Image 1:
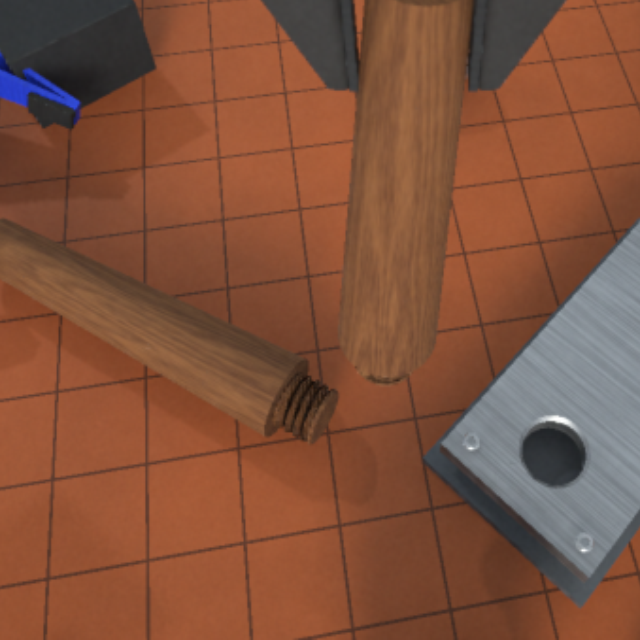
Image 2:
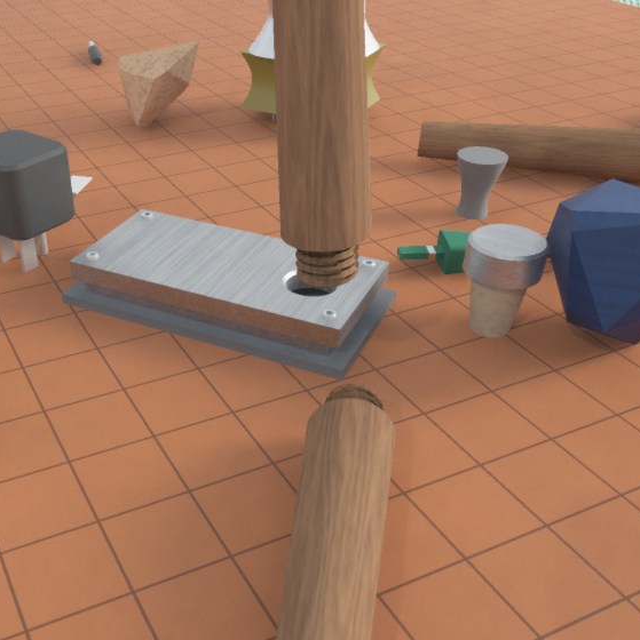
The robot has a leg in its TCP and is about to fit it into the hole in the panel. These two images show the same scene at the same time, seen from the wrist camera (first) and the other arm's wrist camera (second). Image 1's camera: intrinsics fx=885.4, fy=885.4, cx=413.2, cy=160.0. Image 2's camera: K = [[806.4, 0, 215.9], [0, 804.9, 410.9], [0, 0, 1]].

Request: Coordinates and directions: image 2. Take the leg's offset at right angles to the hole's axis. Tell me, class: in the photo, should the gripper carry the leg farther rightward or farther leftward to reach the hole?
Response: It should carry it farther leftward.
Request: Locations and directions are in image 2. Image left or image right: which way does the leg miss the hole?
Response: Image right
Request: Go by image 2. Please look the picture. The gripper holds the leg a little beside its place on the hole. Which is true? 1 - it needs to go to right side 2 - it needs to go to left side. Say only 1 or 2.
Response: 2
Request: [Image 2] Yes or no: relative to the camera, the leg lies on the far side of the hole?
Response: No
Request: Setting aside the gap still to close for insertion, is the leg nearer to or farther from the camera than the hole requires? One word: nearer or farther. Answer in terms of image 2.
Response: nearer
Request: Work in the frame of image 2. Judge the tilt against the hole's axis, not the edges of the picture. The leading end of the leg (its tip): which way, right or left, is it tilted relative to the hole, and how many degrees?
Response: Right, 6°
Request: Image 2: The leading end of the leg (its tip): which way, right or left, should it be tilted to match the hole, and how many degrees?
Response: Left, 6°
